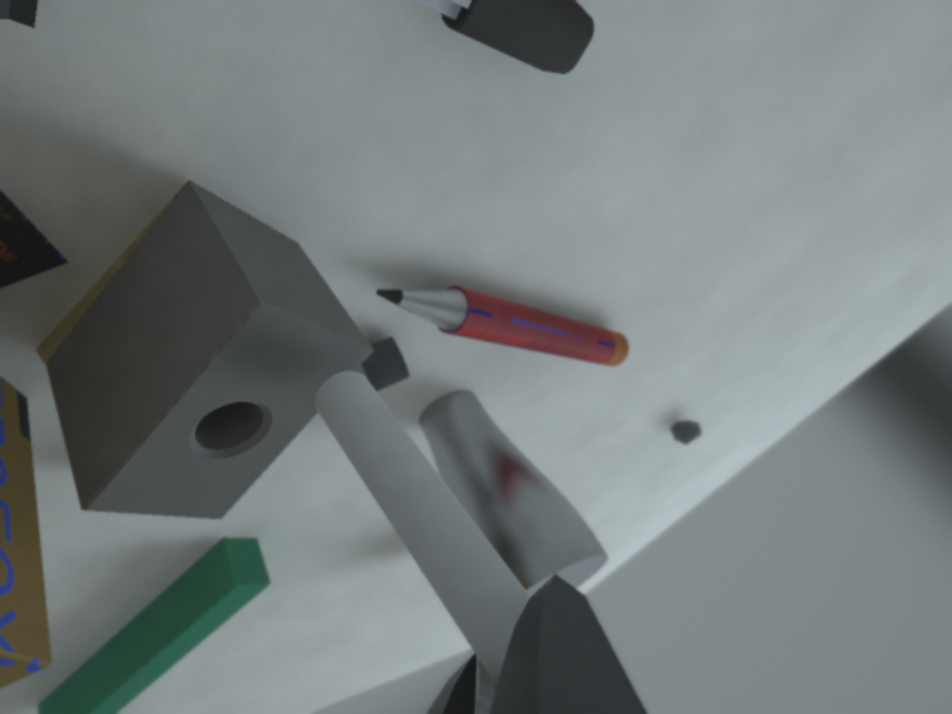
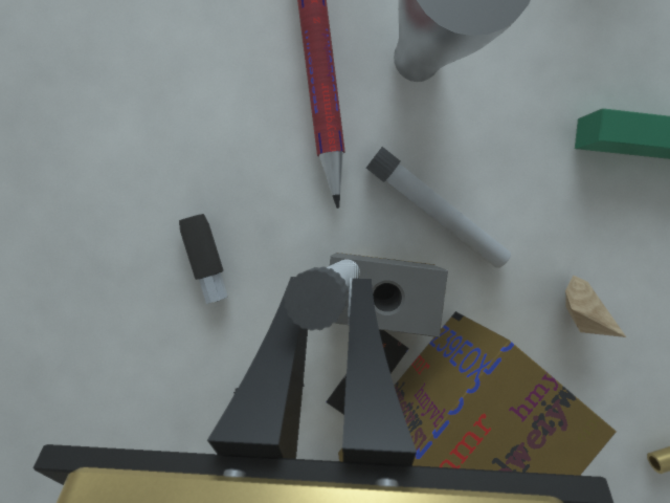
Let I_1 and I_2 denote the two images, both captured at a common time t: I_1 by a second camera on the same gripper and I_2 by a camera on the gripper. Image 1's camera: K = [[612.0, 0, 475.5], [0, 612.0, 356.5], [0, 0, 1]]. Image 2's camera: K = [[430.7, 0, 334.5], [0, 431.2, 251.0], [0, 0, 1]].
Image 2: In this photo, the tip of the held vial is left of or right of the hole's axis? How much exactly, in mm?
Left, 20 mm

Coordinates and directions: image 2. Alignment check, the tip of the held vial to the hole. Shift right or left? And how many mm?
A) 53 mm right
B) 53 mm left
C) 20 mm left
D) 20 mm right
D

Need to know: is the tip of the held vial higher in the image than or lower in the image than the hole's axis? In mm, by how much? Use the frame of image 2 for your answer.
Higher, 13 mm

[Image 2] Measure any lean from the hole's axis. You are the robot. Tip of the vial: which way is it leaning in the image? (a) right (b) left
a

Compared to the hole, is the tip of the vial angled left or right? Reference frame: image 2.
Right.
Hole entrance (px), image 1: [232, 430]
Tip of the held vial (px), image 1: [339, 391]
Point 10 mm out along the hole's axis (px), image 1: [248, 465]
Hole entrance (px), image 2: [387, 297]
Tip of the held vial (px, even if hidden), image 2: [347, 272]
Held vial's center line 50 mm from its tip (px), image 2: [335, 282]
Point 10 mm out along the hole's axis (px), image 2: [388, 300]
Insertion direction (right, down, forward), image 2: [0.07, -0.03, 1.00]
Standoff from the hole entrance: 6 mm
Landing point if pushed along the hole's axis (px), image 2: [347, 271]
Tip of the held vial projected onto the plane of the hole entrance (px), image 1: [328, 373]

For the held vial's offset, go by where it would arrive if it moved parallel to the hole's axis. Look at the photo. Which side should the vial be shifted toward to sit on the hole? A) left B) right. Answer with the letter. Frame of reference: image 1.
A
